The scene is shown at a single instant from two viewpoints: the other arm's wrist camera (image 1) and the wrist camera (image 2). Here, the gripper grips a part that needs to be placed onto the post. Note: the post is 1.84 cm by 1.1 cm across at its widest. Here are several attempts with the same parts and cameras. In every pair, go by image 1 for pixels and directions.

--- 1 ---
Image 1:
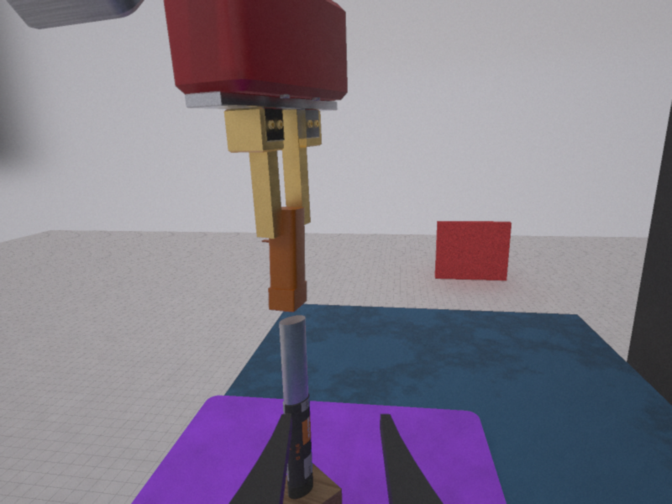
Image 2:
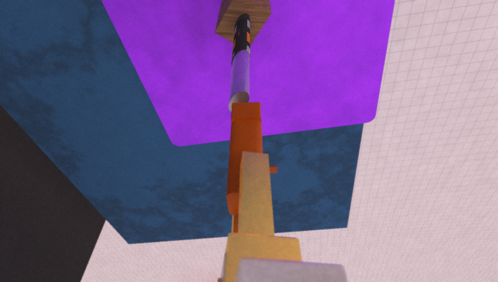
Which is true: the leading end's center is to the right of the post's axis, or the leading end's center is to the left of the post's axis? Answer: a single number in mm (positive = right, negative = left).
-2.0

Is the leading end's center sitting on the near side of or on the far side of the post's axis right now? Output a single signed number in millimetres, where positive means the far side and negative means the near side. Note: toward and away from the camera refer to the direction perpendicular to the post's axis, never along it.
8.3

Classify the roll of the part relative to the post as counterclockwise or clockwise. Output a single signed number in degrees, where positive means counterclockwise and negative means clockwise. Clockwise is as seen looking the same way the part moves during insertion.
33.6
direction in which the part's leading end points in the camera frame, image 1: [0.00, 0.98, 0.19]

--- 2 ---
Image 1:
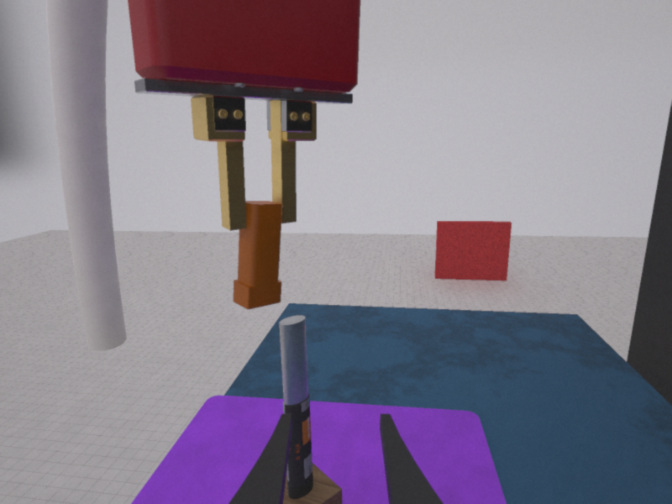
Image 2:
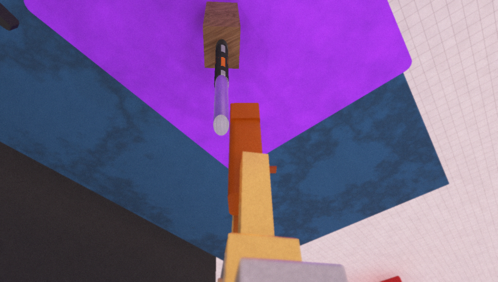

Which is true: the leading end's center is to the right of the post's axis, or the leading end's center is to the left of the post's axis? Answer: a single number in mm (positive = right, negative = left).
-21.1

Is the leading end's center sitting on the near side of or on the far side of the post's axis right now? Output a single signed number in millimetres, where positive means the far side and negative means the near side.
4.6

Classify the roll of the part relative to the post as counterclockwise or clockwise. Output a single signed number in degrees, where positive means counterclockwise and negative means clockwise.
3.5
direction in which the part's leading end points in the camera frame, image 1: [-0.08, 0.97, 0.21]

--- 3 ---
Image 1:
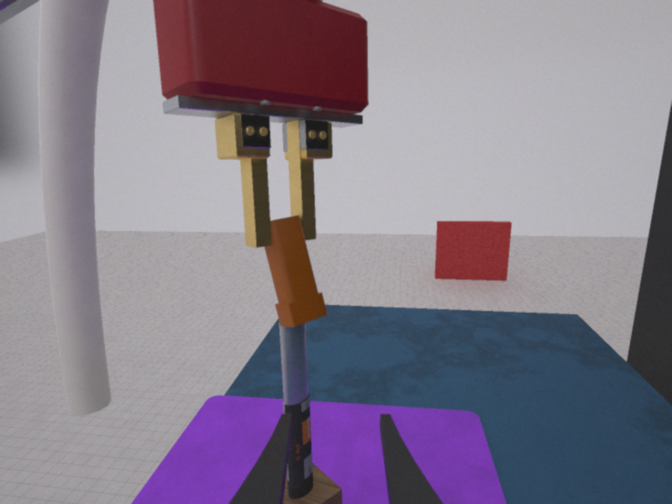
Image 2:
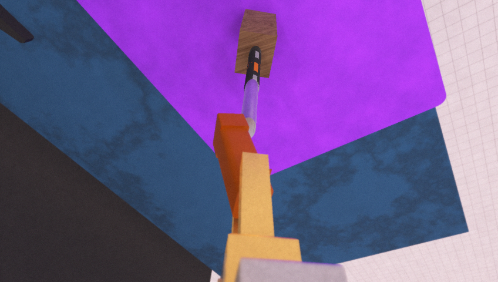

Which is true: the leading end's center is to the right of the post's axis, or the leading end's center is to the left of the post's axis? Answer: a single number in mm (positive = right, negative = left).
7.2

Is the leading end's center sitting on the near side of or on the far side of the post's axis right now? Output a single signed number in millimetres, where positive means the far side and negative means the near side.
-10.3

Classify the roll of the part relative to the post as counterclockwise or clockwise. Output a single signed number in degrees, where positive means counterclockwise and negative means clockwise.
-3.0
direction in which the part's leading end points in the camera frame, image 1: [0.24, 0.97, 0.04]

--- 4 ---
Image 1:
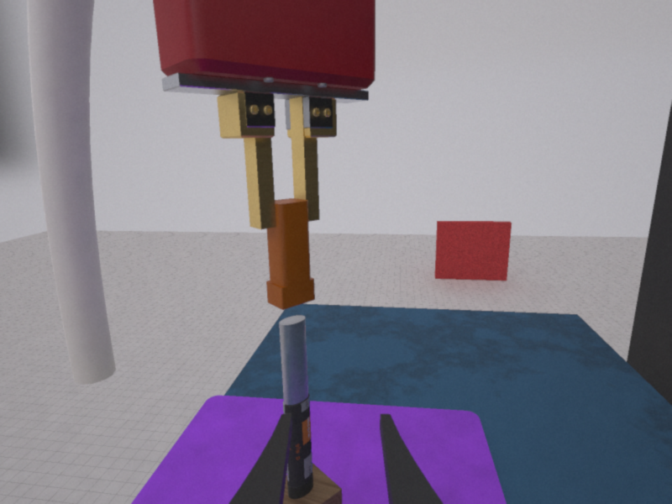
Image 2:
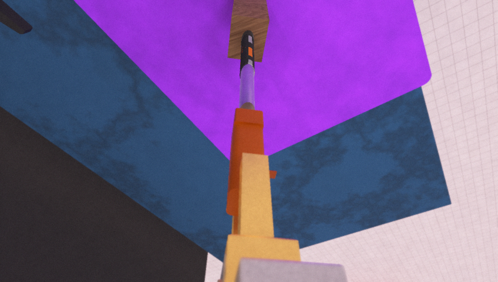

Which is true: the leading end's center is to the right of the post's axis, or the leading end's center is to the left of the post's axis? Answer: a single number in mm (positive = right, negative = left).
0.0

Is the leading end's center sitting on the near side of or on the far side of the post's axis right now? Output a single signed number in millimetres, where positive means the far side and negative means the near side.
0.0

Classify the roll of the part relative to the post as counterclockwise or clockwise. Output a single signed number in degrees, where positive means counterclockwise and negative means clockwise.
0.0
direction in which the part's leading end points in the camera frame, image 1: [0.02, 0.97, 0.25]
